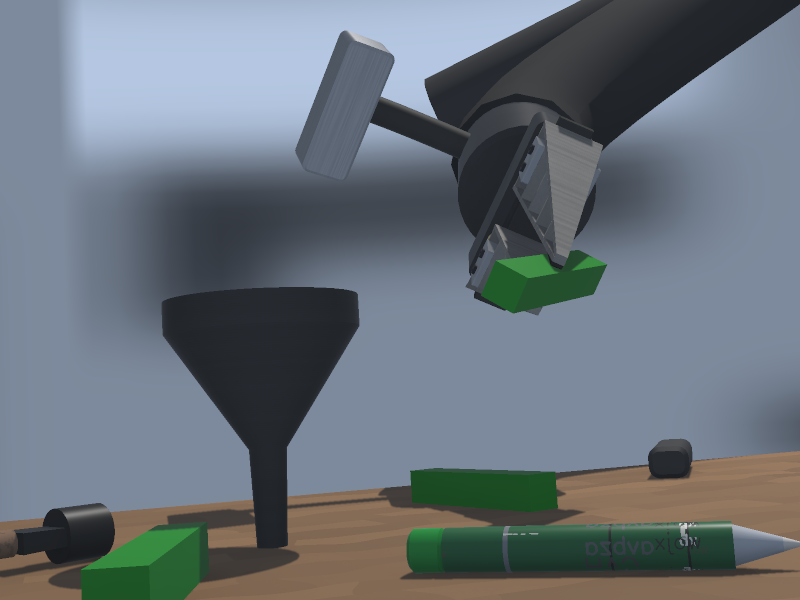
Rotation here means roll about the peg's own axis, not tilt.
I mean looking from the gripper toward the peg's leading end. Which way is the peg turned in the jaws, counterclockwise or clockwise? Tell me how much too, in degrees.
Clockwise, 4 degrees
